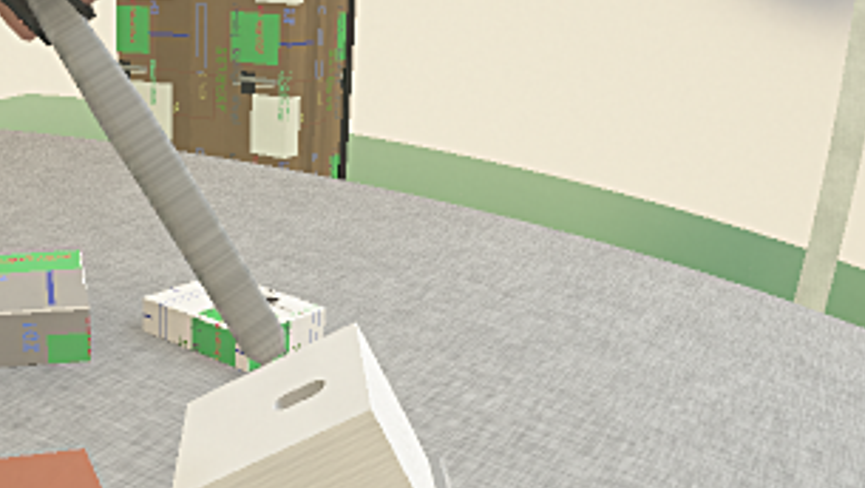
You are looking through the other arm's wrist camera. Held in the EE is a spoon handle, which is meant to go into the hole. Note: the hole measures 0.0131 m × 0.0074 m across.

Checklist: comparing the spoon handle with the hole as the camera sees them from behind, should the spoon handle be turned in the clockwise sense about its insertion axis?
Yes

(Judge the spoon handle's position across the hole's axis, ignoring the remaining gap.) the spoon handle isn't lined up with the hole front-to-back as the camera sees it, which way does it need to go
back, away from the camera

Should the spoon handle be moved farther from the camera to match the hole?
Yes
